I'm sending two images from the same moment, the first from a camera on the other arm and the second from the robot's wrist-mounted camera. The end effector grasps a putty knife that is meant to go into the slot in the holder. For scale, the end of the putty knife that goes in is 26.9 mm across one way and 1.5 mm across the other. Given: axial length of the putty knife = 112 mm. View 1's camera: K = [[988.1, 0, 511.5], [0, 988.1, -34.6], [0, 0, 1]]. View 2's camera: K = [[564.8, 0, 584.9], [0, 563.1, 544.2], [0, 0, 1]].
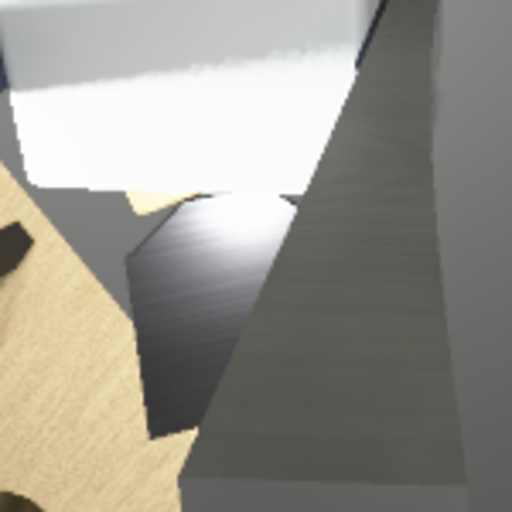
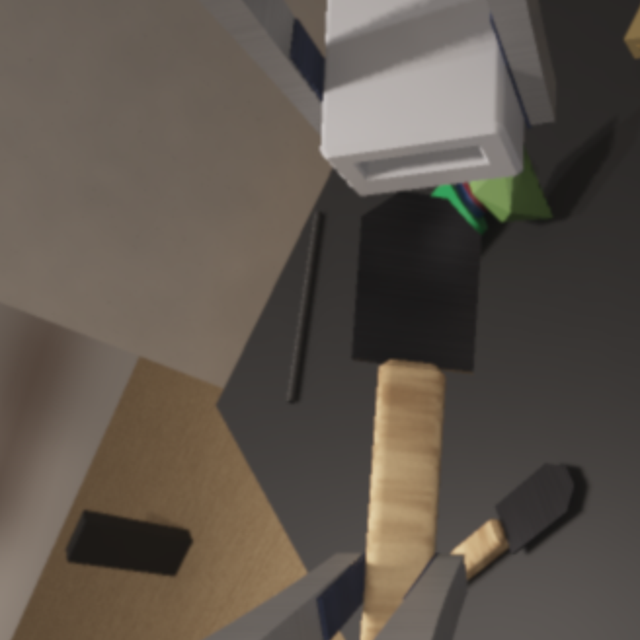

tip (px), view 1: x=224, y=193
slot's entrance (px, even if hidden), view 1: x=214, y=166
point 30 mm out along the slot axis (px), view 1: x=235, y=340
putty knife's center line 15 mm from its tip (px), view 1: x=231, y=279
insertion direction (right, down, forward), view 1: [0.02, -0.92, -0.40]
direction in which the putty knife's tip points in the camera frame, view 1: [0.05, -0.91, -0.40]
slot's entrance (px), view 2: x=420, y=163
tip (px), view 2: x=424, y=194
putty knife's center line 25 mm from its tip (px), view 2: x=418, y=299
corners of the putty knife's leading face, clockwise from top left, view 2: x=401, y=189, x=447, y=197, x=447, y=199, x=402, y=192
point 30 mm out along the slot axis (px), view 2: x=416, y=290
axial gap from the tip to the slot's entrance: 6 mm
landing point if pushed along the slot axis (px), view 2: x=425, y=170
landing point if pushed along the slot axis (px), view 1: x=220, y=156
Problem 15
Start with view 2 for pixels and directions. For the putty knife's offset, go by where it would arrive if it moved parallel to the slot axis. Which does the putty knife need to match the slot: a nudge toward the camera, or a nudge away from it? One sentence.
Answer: It needs a nudge toward the camera.
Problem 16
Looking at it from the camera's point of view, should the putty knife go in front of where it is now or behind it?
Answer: front
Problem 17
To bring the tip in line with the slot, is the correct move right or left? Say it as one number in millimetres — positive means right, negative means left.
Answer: -1
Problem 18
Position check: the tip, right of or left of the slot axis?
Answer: right
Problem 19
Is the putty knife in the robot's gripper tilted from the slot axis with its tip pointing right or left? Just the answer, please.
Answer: right
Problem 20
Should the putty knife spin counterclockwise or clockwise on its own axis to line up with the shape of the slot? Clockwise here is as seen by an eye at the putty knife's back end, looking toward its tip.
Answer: counterclockwise
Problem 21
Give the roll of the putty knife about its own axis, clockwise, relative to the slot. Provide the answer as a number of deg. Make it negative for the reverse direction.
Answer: +23
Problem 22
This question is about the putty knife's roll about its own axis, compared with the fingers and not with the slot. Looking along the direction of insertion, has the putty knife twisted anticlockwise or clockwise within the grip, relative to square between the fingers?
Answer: clockwise
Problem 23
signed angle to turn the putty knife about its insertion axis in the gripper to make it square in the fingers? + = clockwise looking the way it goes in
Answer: -11°
